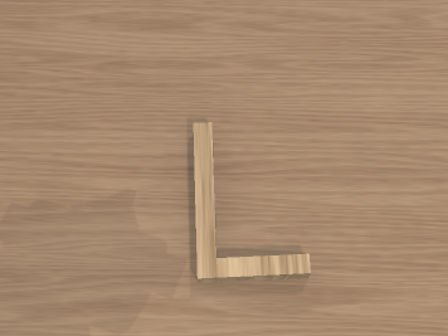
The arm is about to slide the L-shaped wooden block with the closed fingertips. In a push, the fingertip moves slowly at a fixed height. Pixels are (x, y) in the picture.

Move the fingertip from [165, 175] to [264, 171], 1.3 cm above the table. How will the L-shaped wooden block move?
It slides, and turns clockwise by about 40° (seen from above).

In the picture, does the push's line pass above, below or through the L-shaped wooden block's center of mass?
Above it

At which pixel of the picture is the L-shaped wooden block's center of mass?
[225, 224]

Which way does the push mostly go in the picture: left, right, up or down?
right
